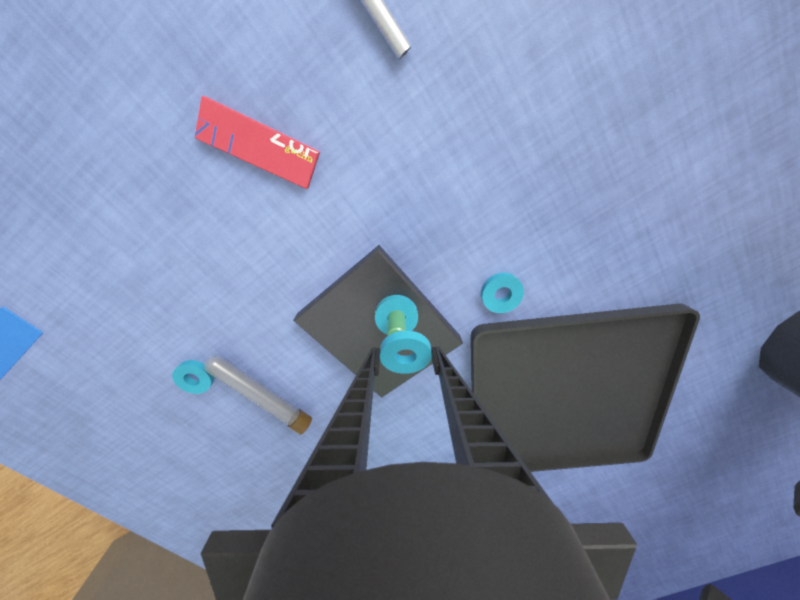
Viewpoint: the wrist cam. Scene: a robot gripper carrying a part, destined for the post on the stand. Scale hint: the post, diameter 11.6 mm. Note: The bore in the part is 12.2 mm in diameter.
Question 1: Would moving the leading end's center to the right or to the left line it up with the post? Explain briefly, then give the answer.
Leading end at (405, 348), post at (396, 336)
Gap along the axis ≈ 12.6 mm
Pushed straight on, it lands at (404, 336)
Its miss has a component of 7.8 px to the right
Scale that way ≈ 1.64 px/mm
Offset = 7.8 / 1.64 = 4.8 mm
Answer: Left

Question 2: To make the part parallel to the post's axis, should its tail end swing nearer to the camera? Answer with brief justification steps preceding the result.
If it were straight, the part would be seen about 35° from end-on
It's seen about 47° from end-on
Its tail end leans 47 - 35 = 12° further from the camera, so its leading end points nearer to the camera
Answer: Yes
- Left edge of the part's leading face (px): (380, 349)
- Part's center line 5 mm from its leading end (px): (405, 355)
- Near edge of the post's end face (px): (396, 329)
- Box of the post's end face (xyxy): [388, 329, 404, 343]
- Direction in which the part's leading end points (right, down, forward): [-0.03, -0.62, 0.78]
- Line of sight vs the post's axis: 33°
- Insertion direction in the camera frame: [-0.02, -0.44, 0.90]
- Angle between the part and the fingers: 18°
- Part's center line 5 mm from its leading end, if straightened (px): (405, 353)
